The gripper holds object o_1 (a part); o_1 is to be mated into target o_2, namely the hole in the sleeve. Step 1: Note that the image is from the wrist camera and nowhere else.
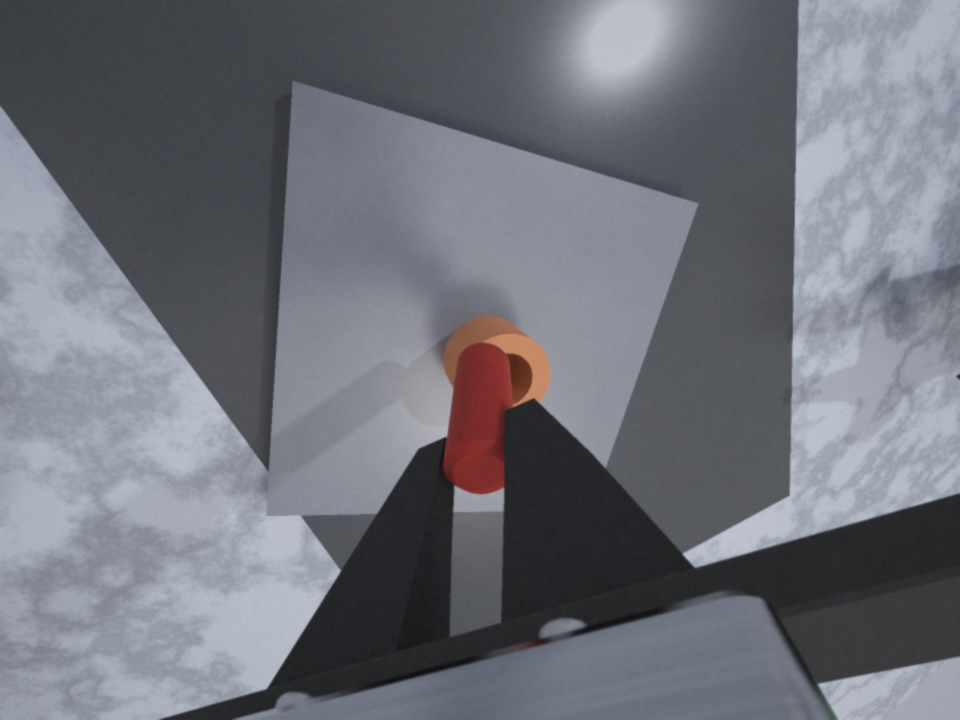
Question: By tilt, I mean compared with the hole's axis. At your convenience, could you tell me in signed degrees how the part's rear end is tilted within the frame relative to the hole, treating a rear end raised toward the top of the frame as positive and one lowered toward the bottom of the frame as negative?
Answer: -9°
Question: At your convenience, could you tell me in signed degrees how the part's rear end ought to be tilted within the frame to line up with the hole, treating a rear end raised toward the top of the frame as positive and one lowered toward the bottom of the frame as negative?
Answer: +9°
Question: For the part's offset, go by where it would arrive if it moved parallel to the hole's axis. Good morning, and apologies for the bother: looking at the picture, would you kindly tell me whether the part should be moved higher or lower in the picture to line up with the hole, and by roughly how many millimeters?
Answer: Lower, by 11 mm
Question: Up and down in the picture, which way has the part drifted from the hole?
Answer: Up
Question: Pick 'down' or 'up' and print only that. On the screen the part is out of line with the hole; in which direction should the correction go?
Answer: down
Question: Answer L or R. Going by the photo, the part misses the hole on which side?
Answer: L
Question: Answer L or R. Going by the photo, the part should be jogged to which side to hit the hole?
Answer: R
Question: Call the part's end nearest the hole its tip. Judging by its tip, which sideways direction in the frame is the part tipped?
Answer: Right
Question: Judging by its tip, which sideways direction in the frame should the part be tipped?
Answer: Left
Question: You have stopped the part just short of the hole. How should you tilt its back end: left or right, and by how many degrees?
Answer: Right, 17°
